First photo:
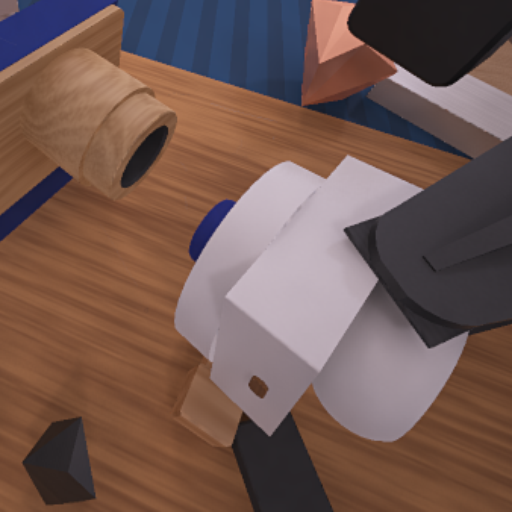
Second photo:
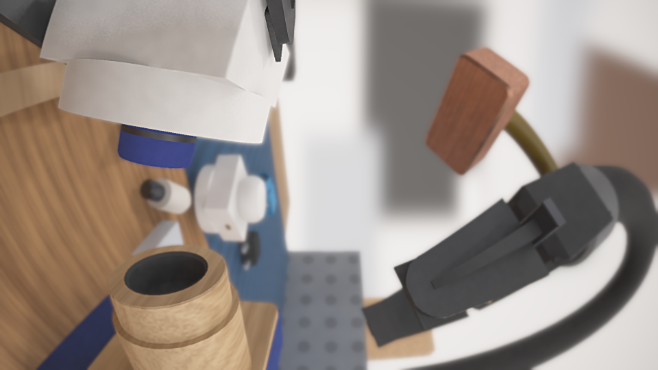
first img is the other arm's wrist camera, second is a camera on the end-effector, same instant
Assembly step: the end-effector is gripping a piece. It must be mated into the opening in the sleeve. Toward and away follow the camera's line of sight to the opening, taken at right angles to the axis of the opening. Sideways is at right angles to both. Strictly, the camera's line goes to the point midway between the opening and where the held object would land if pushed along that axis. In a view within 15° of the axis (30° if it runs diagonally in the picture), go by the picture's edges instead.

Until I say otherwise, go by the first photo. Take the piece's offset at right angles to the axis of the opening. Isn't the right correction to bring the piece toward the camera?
No
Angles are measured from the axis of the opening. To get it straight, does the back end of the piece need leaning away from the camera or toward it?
Away from the camera
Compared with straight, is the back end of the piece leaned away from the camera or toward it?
Toward the camera
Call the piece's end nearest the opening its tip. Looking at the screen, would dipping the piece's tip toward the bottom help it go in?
No
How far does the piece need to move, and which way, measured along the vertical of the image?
6 mm toward the top
